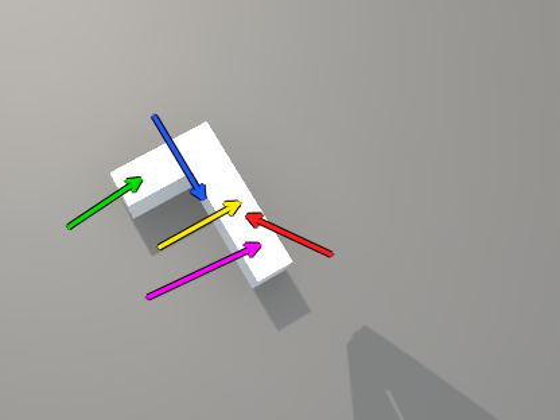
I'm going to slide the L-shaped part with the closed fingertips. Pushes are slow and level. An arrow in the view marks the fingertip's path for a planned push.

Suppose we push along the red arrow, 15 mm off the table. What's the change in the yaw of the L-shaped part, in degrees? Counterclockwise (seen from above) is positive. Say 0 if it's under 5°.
-15
